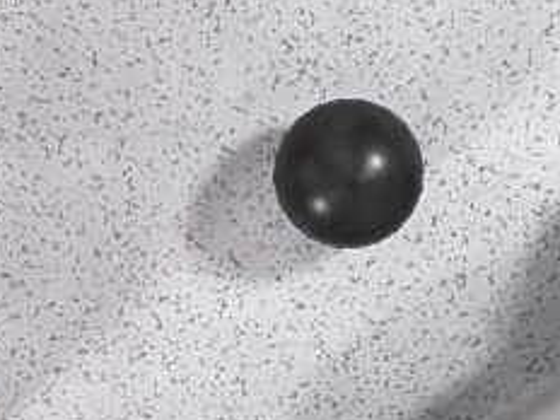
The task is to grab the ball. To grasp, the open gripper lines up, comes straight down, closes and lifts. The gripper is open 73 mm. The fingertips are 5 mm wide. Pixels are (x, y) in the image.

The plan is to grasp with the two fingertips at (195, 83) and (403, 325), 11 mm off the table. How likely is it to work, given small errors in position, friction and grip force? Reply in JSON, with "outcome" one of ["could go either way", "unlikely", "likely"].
{"outcome": "unlikely"}
